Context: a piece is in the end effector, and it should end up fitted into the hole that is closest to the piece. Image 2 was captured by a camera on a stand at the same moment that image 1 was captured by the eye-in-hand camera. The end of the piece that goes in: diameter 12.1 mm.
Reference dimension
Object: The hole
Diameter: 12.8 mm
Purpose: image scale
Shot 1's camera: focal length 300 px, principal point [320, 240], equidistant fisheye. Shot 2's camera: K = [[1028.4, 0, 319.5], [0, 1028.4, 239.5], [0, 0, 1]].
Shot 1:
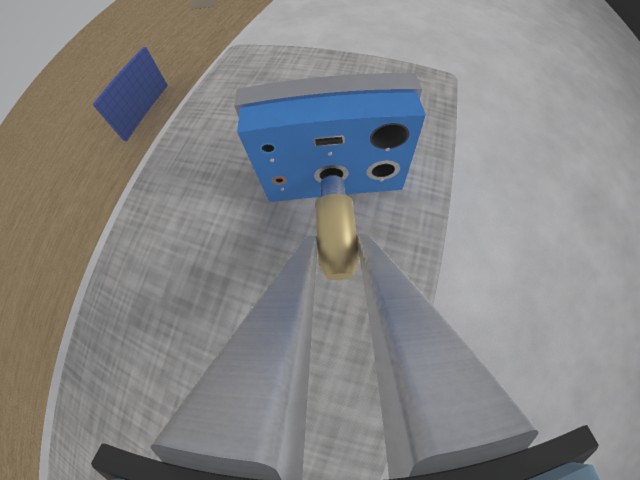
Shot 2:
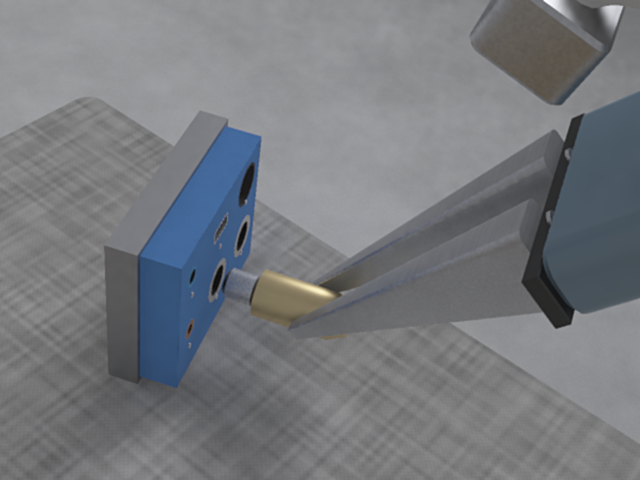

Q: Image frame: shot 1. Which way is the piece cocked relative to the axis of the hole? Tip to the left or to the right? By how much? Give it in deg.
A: 1 degree right

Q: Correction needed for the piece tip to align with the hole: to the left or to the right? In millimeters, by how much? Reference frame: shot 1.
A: 0.0 mm

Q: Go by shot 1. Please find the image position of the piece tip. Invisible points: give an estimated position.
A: [331, 179]

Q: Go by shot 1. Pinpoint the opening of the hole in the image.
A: [331, 174]

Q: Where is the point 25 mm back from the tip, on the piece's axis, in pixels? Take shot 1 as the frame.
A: [335, 223]

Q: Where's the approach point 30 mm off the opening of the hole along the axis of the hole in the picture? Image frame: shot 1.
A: [337, 226]

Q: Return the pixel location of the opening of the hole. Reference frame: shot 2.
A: [217, 280]

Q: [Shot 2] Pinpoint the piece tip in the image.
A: [225, 281]

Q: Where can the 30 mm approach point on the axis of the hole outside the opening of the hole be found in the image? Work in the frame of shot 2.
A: [289, 302]

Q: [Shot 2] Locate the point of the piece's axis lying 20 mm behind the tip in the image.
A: [273, 297]

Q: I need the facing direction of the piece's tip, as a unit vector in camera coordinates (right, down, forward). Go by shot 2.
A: [-0.94, -0.30, 0.15]

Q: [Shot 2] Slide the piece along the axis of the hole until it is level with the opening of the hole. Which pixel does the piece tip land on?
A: [217, 278]

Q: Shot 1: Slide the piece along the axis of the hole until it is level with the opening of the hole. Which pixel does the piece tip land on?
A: [331, 173]

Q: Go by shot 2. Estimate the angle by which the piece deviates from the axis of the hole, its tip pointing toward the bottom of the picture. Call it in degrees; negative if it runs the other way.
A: -1

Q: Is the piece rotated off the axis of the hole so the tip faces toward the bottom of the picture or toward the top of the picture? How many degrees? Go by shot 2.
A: 1 degree up
